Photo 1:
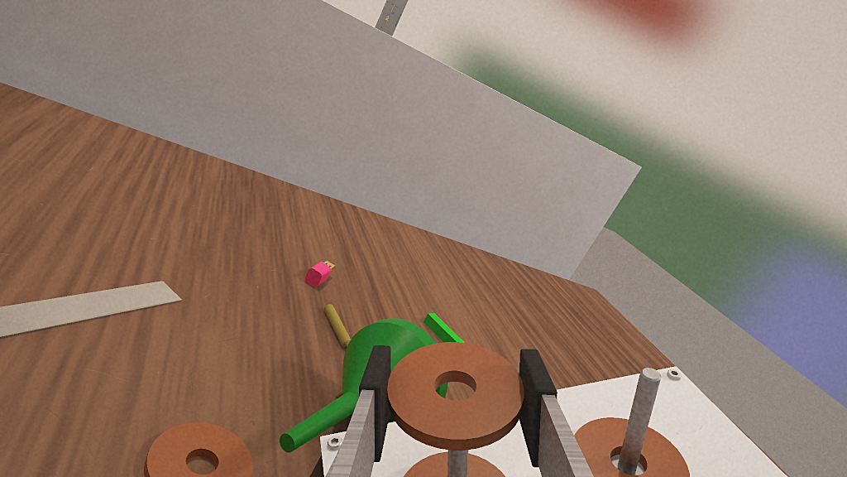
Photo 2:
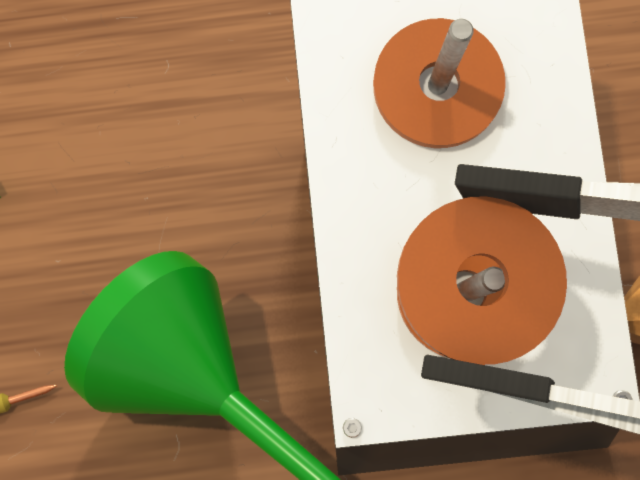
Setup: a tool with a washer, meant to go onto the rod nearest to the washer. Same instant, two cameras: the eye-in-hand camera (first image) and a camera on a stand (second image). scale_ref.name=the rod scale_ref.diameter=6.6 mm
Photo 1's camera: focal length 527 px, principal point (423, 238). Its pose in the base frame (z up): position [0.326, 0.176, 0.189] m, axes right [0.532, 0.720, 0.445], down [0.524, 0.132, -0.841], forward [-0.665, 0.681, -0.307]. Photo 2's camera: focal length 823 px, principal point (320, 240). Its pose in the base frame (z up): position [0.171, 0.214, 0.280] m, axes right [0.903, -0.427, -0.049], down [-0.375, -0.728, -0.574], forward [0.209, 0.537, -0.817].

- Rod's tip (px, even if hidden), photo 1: (459, 411)
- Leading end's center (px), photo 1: (454, 396)
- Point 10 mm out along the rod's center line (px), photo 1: (460, 386)
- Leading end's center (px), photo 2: (479, 281)
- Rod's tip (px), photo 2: (494, 279)
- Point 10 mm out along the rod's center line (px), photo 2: (502, 275)
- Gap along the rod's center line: 2.0 mm
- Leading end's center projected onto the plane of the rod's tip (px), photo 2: (477, 281)
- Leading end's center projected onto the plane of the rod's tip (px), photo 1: (454, 401)
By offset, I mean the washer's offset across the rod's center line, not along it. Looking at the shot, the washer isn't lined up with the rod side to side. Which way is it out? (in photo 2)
Left
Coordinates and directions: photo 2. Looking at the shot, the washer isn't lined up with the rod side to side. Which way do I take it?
Right
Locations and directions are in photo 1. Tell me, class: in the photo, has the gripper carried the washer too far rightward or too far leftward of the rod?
It has carried it too far leftward.
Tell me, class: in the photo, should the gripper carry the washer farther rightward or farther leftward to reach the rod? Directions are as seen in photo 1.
It should carry it farther rightward.
